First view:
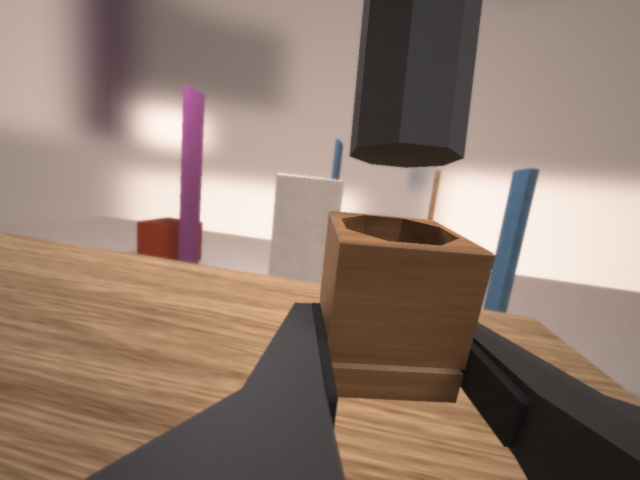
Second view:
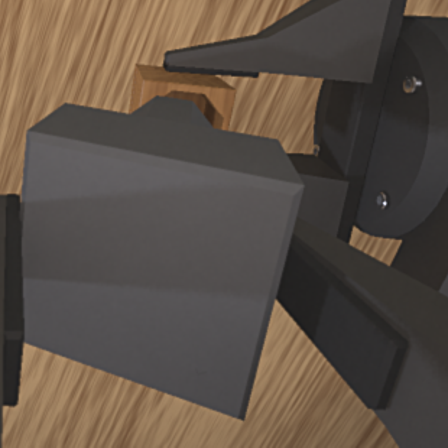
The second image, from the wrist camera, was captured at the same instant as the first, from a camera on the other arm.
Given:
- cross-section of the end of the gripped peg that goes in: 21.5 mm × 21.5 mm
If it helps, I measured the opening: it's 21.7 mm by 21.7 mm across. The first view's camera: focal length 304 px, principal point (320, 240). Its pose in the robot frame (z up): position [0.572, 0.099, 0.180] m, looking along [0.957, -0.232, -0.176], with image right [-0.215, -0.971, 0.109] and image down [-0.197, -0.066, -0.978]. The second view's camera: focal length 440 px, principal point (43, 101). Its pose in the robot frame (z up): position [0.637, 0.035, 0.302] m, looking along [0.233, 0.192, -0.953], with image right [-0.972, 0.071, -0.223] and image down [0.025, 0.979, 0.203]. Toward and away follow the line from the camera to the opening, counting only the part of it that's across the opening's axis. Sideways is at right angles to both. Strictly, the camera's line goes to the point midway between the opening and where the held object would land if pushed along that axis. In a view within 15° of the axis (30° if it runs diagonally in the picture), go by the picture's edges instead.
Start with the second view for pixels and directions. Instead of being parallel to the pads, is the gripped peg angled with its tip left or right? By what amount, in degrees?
Right, 23°

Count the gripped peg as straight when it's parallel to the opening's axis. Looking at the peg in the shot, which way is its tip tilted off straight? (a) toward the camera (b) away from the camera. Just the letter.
b

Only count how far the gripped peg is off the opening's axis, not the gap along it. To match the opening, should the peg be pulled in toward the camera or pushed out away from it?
Pushed out

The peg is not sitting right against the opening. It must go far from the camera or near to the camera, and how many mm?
Far from the camera, by 4 mm.

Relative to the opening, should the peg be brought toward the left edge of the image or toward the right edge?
It should be brought toward the right edge.

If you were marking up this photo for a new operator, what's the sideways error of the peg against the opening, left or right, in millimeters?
Left, 5 mm
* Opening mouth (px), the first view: (396, 227)
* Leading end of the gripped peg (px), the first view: (403, 157)
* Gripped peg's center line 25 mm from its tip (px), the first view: (416, 33)
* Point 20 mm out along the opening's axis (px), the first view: (414, 122)
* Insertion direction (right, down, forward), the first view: [-0.10, 0.96, 0.27]
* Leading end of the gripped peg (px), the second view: (167, 138)
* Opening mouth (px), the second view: (182, 128)
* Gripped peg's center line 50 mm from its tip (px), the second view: (145, 228)
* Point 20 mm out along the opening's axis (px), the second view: (196, 152)
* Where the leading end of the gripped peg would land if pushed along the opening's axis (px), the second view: (160, 123)
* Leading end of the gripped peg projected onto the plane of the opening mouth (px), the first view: (392, 221)
